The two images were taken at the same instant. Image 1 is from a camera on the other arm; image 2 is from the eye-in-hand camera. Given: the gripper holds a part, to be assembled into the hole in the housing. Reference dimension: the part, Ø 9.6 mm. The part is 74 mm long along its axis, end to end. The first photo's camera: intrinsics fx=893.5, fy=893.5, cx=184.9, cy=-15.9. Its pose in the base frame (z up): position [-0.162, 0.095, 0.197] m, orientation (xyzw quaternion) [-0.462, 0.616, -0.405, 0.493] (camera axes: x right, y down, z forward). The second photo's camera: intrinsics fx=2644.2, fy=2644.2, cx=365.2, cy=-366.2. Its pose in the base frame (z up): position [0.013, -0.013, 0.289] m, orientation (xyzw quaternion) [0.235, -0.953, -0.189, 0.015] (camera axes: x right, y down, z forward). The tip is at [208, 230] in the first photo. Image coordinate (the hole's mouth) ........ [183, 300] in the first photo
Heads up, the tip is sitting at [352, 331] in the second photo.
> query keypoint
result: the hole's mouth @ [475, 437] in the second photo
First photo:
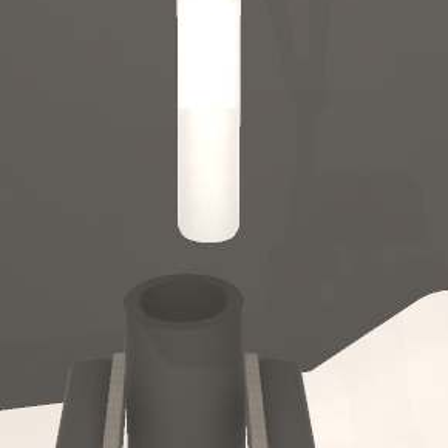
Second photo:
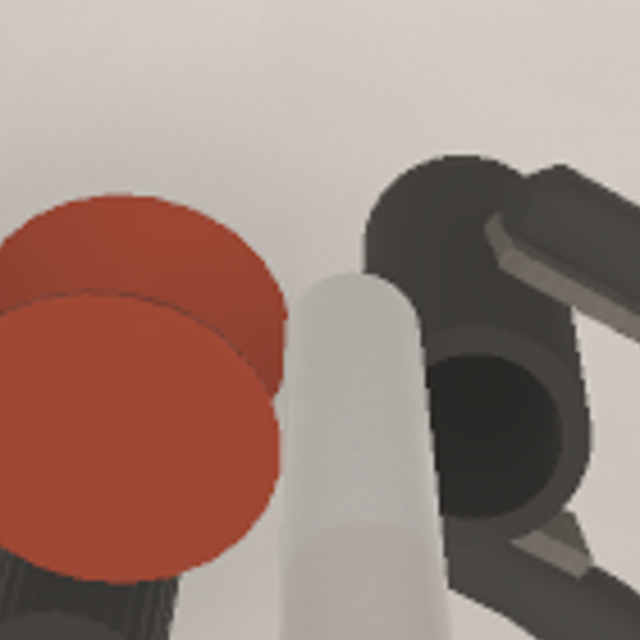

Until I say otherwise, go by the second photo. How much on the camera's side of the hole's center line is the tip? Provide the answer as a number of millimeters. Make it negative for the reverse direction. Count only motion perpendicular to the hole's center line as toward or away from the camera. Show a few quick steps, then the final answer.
The second photo: tip at [352, 331], hole at [475, 437]
The first photo: tip at [208, 230], hole at [183, 300]
Let g be the gap along the axis, d the offset away from the second photo's camera, and s the offset to the right in the second photo
s ≈ -8.8 mm
In the second photo it looks -7.7 mm out along the axis: 0.44 g + 0.9 d + 0.04 s = -7.7
In the first photo it looks 10.2 mm out along the axis: 0.9 g - 0.24 d - 0.37 s = 10.2
Solving: g = 4.9 mm, d = -10.6 mm
So: 10.6
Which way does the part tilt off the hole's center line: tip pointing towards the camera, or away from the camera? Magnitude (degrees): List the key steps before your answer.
Tip at [352, 331]
30 mm back along its center line: [361, 538]
If it were straight, that would be at [345, 537]
The difference has a component of 0.9 px away from the camera
At about 15.54 px/mm, that's 0.9 / 15.54 = 0.1 mm
Its back end leans asin(0.1 / 30) = 0° that way
So: 0°
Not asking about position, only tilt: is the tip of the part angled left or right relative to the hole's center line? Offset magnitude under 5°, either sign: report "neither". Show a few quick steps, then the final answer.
Tip at [352, 331]
30 mm back along its center line: [361, 538]
If it were straight, that would be at [345, 537]
The difference has a component of 16.8 px right
At about 16.6 px/mm, that's 16.8 / 16.6 = 1.0 mm
Its back end leans asin(1.0 / 30) = 2° that way, so its tip points left
So: neither
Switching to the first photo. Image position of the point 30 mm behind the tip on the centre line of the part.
[208, 44]
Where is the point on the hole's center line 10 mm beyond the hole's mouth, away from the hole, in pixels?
[182, 233]
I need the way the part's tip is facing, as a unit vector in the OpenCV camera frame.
[0.00, 0.99, 0.15]
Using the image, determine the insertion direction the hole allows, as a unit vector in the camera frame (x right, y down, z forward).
[0.02, 0.99, 0.12]
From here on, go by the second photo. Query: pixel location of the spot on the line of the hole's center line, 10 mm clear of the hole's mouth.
[479, 501]
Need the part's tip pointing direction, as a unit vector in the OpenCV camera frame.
[-0.02, -0.16, 0.99]
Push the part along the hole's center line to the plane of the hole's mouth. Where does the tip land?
[353, 303]
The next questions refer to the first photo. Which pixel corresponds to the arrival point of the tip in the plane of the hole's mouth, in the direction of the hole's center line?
[208, 260]
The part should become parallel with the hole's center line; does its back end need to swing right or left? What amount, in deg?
Left, 1°
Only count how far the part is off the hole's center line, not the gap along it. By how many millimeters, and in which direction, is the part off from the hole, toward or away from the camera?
13.1 mm away from the camera
